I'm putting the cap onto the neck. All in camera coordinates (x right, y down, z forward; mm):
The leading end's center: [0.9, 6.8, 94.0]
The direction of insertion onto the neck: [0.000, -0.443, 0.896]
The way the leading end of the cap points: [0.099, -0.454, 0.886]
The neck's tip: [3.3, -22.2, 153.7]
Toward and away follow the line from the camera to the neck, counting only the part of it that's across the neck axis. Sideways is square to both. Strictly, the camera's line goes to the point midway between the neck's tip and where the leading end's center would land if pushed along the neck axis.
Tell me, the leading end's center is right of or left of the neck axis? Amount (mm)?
left, 2.4 mm

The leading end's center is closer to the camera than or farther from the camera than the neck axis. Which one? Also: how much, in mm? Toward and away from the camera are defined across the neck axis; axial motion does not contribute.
closer, 0.5 mm

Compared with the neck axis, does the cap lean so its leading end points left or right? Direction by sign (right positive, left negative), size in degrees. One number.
+6

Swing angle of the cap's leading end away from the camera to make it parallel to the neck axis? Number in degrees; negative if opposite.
+1
